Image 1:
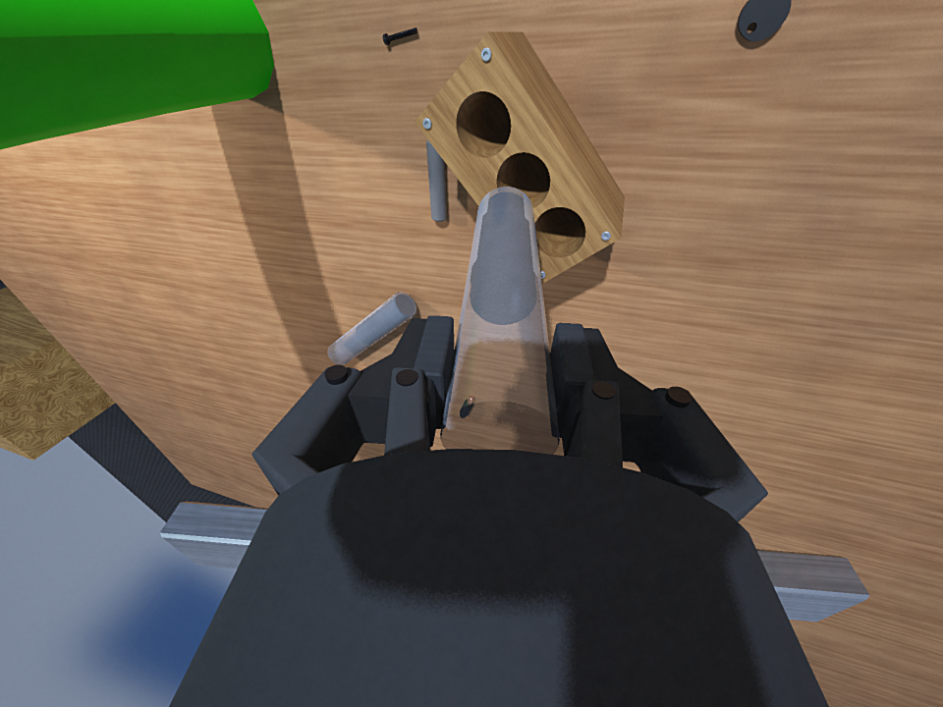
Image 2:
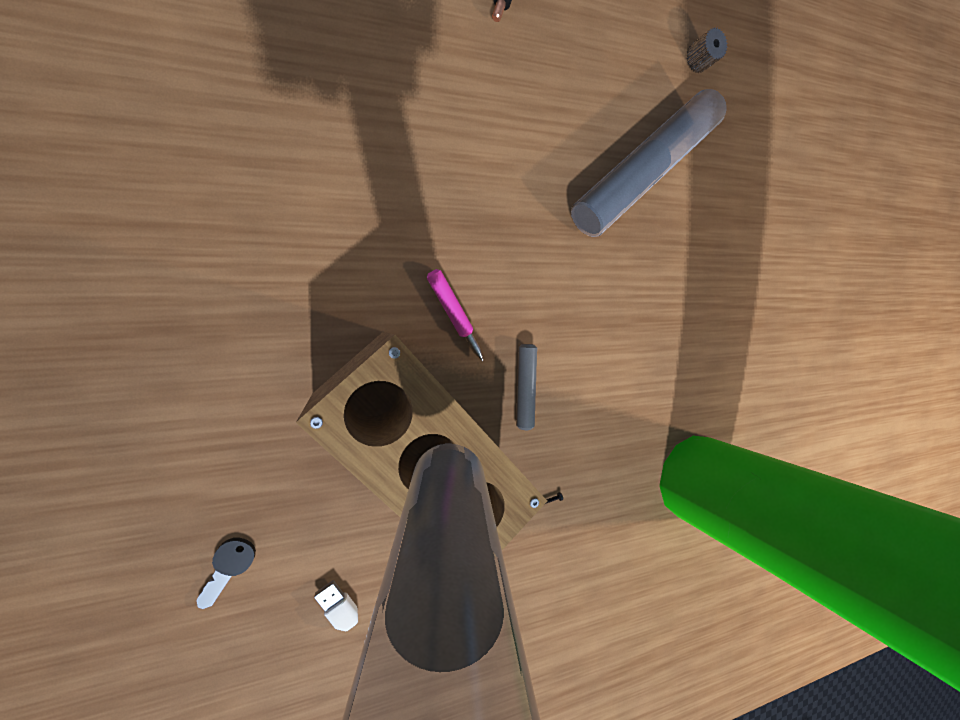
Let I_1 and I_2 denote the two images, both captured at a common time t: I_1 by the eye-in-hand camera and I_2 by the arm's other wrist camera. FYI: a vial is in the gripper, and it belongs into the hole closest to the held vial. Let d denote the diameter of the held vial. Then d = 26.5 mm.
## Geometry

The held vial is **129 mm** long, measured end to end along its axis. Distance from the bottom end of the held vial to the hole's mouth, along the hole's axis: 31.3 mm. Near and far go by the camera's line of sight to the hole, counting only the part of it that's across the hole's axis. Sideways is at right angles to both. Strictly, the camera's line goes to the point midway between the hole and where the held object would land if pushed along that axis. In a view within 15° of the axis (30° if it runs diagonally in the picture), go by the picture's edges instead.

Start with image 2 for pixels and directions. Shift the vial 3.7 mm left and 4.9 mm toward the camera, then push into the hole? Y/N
No. That move goes the wrong way. Tilt the vial's rear end 12 degrees right and 8 degrees away from the camera, pivoting on its leading end. Shift the vial 3.7 mm left and 4.9 mm away from the camera. Then guide it straight in.
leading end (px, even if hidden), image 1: (505, 214)
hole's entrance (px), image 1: (522, 182)
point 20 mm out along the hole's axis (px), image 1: (513, 194)
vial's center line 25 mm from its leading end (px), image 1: (504, 237)
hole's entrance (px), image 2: (430, 464)
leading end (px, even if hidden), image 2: (448, 477)
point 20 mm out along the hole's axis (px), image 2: (440, 482)
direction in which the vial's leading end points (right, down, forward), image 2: [-0.07, -0.06, 1.00]
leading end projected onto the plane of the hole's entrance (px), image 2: (432, 451)
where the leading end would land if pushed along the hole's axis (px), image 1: (520, 194)
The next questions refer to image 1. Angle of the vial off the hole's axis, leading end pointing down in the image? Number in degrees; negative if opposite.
-1
